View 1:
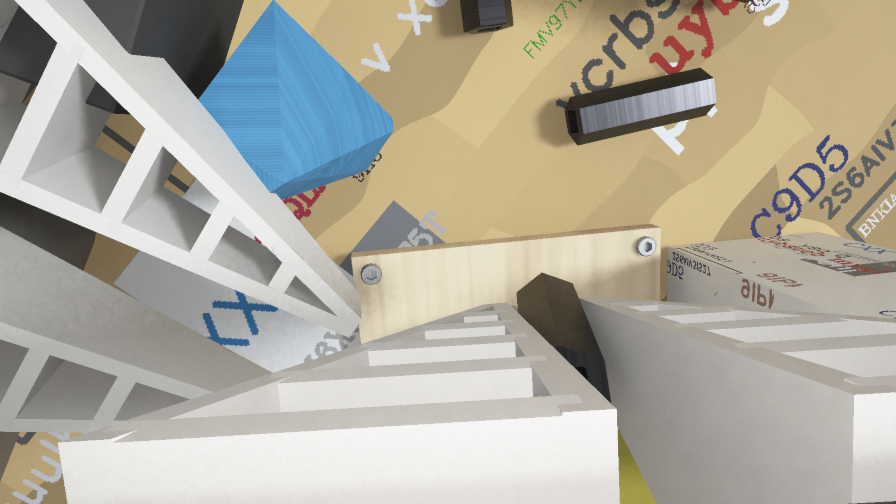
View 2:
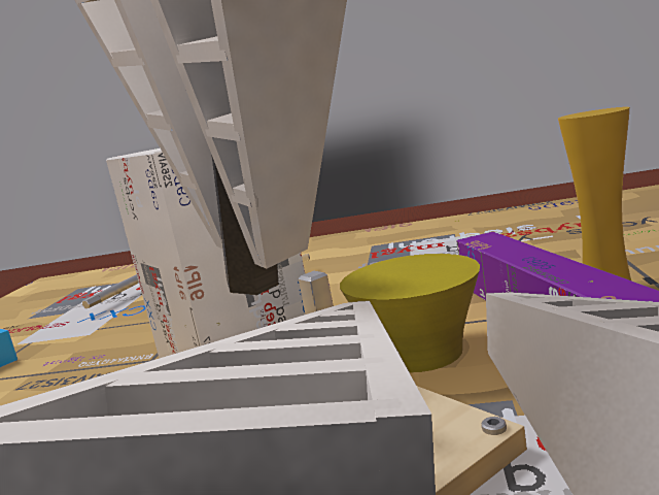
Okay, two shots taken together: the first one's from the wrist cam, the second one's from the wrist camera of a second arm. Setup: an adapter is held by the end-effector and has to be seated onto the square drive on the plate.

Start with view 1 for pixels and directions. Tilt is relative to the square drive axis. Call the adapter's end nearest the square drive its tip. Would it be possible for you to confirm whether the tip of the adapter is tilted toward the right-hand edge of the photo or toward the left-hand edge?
It is tilted toward the right-hand edge.
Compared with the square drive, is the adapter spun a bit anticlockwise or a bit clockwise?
anticlockwise
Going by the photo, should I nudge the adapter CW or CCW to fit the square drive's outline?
Nudge it 8° CW.
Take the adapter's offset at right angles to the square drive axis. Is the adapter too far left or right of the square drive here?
left
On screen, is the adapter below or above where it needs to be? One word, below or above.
above
